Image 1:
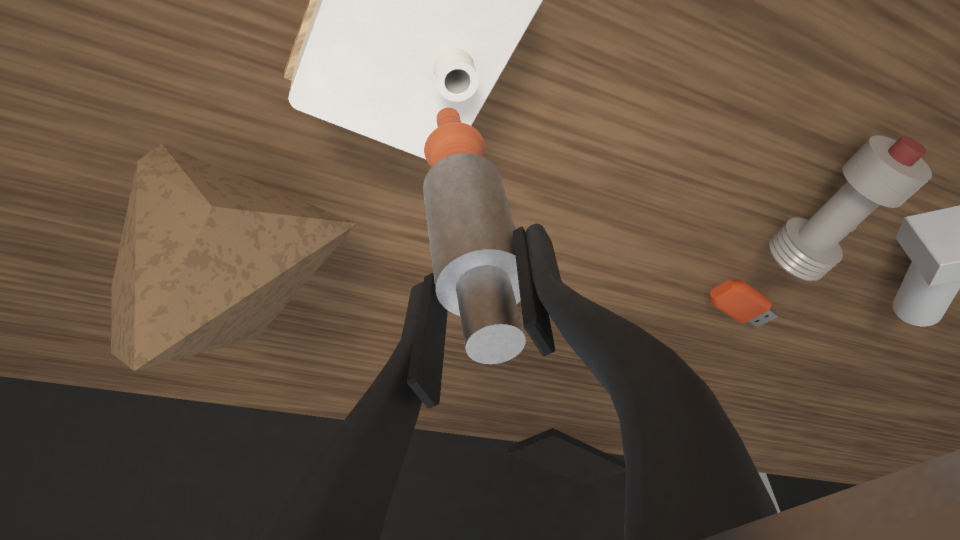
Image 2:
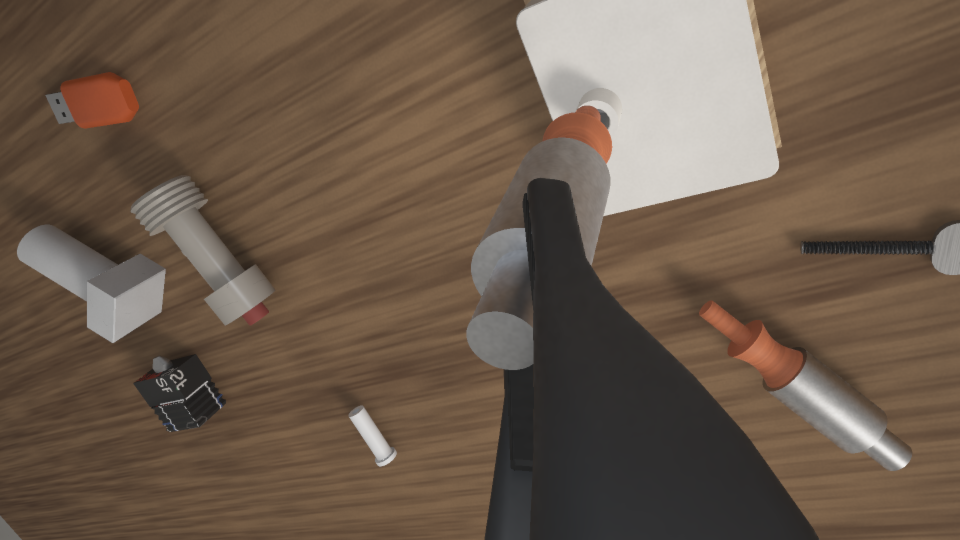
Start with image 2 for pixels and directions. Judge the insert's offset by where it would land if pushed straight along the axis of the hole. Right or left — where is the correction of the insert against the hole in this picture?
Right
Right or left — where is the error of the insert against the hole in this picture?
Left
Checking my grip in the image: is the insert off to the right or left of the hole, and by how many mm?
Left, 2.1 mm
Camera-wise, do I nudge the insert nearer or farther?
farther
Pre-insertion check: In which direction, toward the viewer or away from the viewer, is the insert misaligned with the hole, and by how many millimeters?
Toward the viewer, 5.2 mm
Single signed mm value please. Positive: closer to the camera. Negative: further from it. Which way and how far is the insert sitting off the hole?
5.2
